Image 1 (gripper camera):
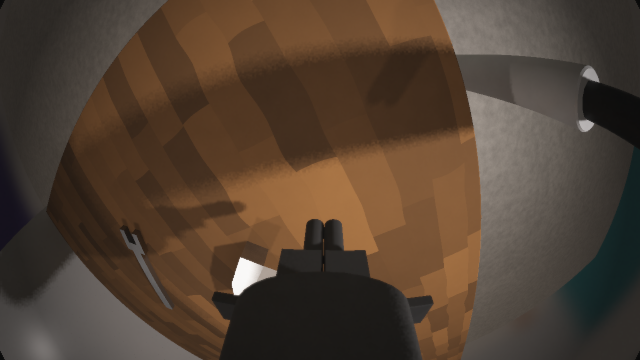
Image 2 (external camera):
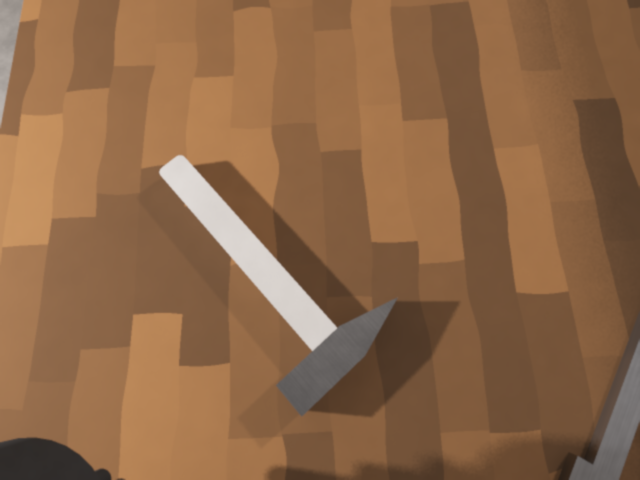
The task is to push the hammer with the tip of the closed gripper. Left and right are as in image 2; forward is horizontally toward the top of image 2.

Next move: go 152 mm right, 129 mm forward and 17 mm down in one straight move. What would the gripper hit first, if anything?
Nothing
